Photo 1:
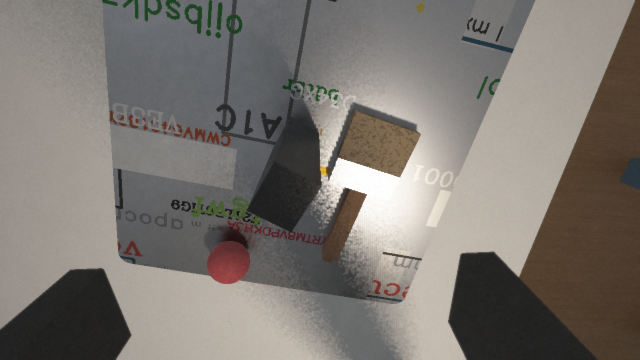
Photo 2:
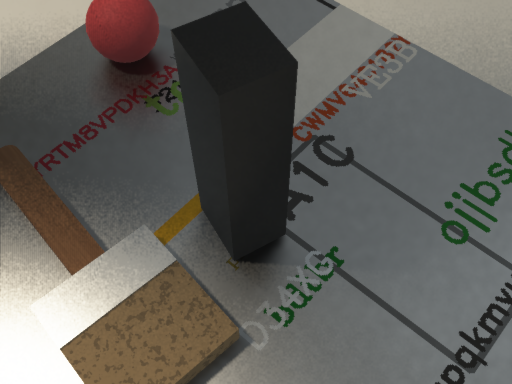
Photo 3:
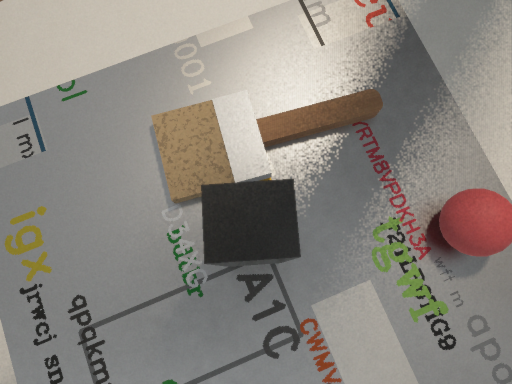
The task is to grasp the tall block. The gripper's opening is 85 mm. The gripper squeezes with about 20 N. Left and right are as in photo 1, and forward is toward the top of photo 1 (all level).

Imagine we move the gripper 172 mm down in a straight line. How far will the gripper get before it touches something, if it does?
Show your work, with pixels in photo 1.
Path of the gripper's tip: (286, 297) to (305, 129)
Height above the table: 217 mm to 45 mm
Nothing is in the way.
Answer: All the way
